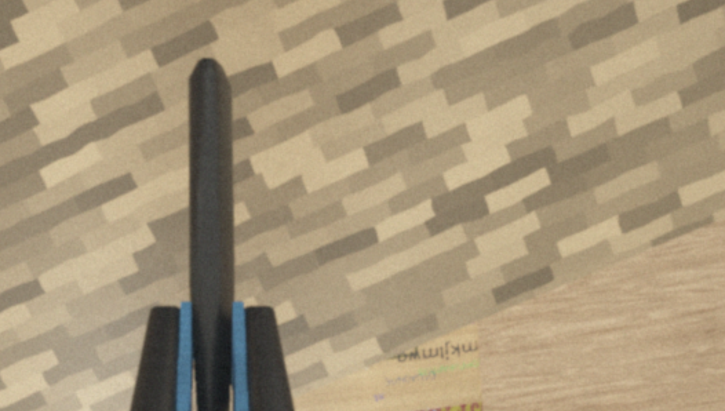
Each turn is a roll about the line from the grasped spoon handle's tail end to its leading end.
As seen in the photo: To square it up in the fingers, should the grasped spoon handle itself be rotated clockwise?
yes
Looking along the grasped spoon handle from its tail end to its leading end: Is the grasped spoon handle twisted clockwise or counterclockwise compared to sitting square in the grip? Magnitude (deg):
27.1 degrees counterclockwise
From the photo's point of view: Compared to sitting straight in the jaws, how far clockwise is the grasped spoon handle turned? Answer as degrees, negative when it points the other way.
-27.1
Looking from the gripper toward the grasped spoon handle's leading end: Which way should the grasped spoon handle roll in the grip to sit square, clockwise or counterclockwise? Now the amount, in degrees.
27.1 degrees clockwise
